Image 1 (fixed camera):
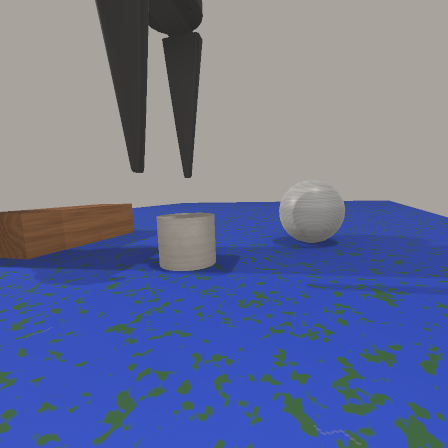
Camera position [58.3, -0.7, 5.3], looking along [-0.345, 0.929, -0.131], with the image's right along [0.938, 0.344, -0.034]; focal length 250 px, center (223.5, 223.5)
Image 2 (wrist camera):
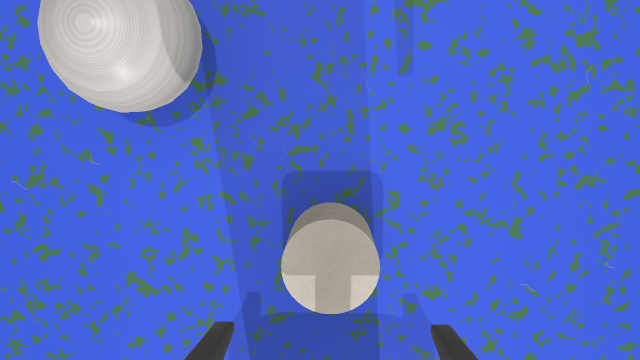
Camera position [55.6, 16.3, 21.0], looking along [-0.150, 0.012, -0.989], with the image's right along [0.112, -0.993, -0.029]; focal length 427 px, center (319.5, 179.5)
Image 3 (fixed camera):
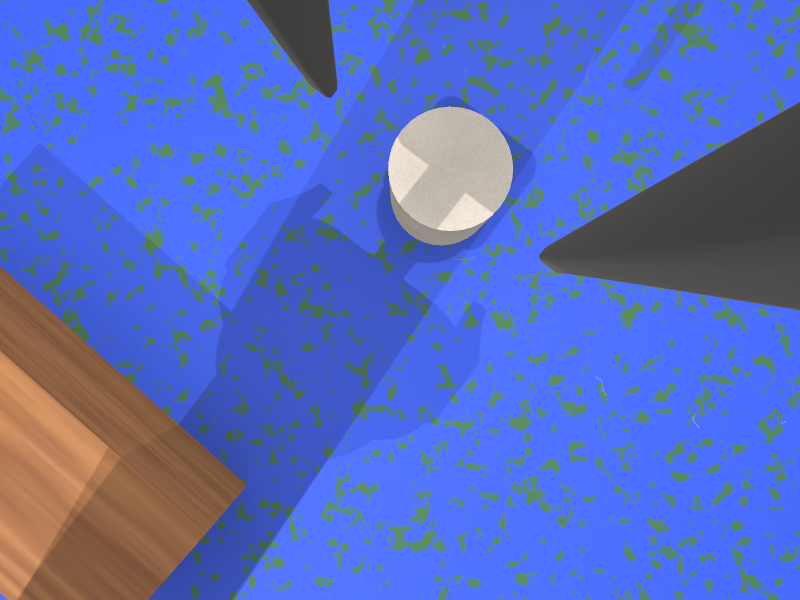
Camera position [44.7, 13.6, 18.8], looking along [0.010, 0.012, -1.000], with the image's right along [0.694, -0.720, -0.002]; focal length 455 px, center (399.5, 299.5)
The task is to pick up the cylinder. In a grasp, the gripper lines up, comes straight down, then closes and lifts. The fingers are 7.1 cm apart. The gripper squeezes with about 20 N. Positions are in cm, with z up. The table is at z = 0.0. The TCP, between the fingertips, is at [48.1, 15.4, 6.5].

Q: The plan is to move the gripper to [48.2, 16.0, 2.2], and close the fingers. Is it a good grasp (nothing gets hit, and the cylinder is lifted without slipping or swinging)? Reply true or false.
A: true
